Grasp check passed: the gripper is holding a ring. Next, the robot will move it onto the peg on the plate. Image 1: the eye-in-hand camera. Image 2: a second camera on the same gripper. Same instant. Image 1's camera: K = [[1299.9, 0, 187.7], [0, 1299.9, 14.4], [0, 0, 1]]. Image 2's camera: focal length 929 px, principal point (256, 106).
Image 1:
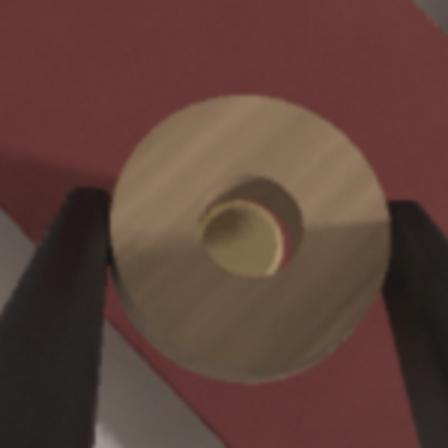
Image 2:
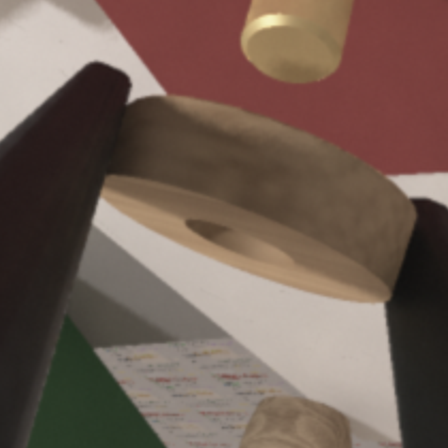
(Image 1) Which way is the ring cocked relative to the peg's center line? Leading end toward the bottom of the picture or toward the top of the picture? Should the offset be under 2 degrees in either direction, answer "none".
down
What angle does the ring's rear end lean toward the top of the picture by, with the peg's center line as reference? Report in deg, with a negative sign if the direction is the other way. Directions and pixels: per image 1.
18
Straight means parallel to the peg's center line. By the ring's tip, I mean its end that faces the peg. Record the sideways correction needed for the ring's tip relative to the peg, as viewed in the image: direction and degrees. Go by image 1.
Right, 3°
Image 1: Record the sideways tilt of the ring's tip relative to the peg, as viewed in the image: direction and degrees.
Left, 3°
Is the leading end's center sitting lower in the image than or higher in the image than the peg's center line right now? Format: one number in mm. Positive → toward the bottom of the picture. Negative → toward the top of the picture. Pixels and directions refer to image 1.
0.0
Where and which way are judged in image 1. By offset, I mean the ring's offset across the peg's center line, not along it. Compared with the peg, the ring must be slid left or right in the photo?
Right
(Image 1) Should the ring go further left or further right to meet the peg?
right
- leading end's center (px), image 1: (242, 247)
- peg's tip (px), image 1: (239, 245)
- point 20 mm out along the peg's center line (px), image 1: (252, 248)
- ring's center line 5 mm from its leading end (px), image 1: (247, 235)
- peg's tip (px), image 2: (289, 55)
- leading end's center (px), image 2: (268, 167)
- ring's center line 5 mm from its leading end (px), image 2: (252, 209)
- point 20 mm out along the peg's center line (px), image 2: (251, 198)
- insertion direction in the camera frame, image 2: [0.22, -0.78, 0.58]
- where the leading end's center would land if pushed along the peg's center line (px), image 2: (296, 58)
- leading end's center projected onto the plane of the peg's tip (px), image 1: (232, 245)
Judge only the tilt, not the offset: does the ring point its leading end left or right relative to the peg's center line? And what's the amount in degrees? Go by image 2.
6 degrees right
